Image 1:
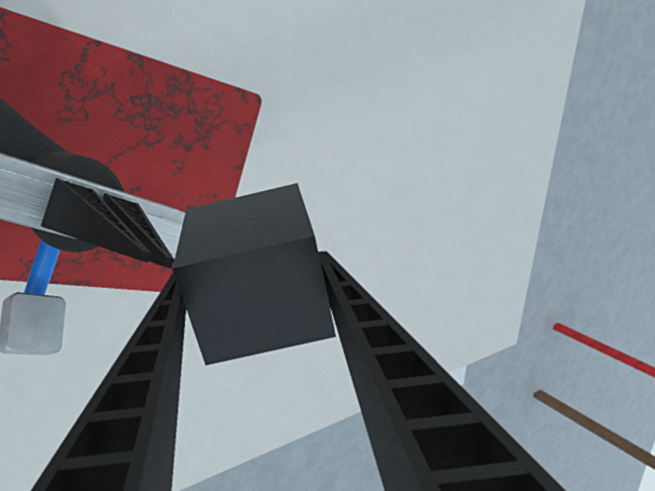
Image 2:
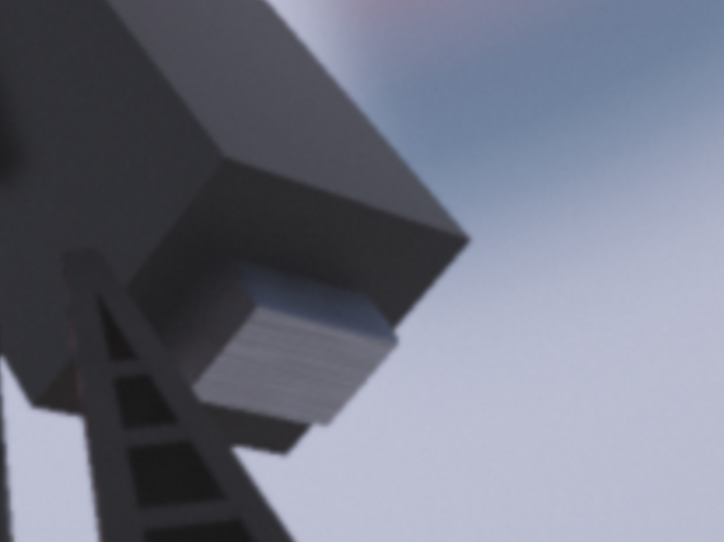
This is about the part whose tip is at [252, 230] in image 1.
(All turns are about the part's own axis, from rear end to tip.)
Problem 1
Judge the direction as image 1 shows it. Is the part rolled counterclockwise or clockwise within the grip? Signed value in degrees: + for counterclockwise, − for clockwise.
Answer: 8

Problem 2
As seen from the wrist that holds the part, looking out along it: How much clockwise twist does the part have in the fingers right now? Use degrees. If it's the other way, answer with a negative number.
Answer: -8

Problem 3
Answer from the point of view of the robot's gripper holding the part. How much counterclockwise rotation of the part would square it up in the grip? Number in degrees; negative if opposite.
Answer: -8
